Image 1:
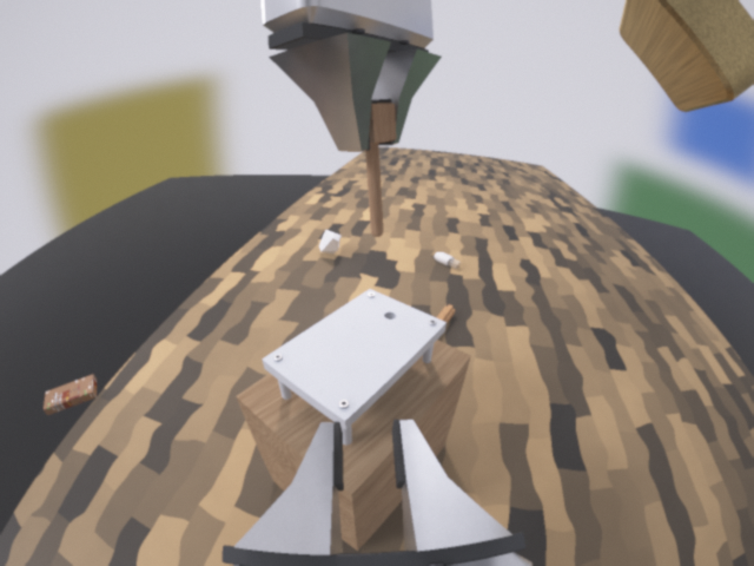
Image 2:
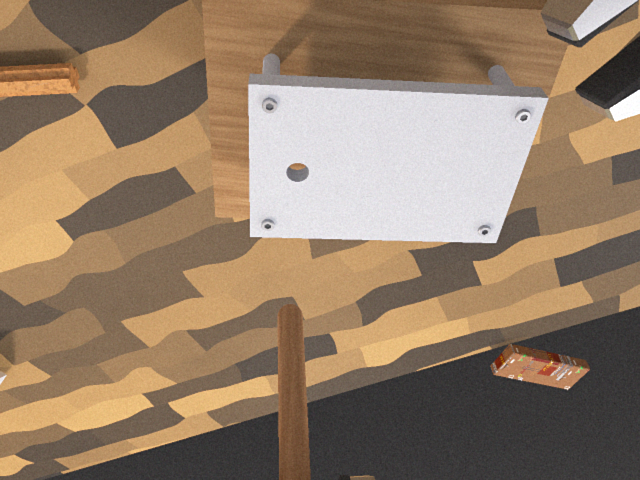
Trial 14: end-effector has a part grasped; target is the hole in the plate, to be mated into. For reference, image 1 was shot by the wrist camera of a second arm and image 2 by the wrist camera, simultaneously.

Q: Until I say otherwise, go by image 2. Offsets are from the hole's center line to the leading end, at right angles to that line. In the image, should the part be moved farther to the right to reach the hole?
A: Yes
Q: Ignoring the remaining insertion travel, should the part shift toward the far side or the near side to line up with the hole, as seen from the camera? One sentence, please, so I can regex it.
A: It should shift toward the near side.
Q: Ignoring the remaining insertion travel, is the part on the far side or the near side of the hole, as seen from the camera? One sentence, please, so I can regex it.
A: It is on the far side.
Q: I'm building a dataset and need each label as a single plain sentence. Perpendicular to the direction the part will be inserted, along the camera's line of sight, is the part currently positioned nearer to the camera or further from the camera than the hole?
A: It is positioned further from the camera.
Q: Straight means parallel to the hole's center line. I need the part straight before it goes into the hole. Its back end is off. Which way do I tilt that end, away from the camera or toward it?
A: Toward the camera.
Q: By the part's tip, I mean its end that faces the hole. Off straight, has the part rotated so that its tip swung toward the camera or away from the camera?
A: Toward the camera
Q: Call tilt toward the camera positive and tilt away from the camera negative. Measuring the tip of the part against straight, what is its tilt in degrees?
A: +5°
